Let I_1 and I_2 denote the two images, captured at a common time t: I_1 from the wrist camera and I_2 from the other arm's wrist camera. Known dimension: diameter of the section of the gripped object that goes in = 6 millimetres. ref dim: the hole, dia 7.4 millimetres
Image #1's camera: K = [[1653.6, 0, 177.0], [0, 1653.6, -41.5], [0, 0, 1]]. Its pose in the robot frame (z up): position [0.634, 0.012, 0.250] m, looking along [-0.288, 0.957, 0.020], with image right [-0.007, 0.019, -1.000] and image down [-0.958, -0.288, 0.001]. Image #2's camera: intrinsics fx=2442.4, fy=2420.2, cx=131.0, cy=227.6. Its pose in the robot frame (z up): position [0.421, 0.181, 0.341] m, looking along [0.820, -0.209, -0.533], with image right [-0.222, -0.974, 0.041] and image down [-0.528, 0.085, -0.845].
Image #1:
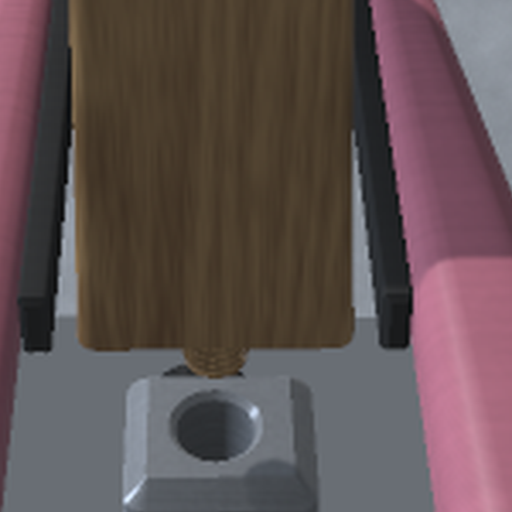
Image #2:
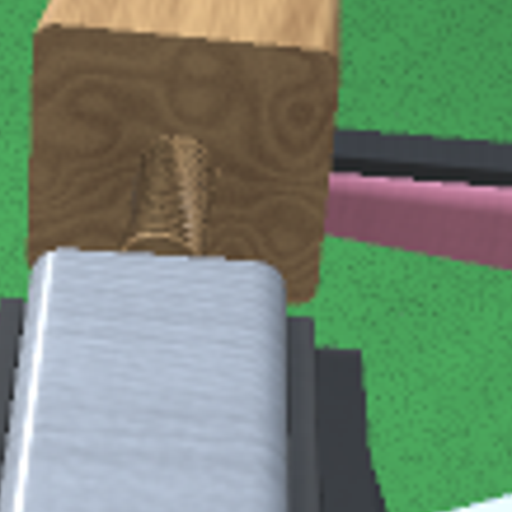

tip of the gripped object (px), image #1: [215, 354]
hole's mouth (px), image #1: [215, 425]
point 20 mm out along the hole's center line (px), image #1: [213, 263]
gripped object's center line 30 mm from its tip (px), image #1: [212, 102]
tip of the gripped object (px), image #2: [158, 269]
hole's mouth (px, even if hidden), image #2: [153, 344]
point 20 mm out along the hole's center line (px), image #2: [163, 185]
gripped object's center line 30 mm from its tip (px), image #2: [199, 63]
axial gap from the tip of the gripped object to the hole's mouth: 9.1 mm
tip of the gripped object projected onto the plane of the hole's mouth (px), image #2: [153, 345]
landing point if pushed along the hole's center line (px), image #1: [216, 425]

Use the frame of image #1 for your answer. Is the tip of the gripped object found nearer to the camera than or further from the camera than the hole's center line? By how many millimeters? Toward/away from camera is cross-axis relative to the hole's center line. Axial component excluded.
0.0 mm

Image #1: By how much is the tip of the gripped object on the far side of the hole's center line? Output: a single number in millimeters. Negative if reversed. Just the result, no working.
0.0

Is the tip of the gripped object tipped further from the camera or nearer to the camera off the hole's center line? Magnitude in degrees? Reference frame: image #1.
further, 4 degrees

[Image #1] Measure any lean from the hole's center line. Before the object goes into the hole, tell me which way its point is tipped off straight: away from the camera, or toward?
Away
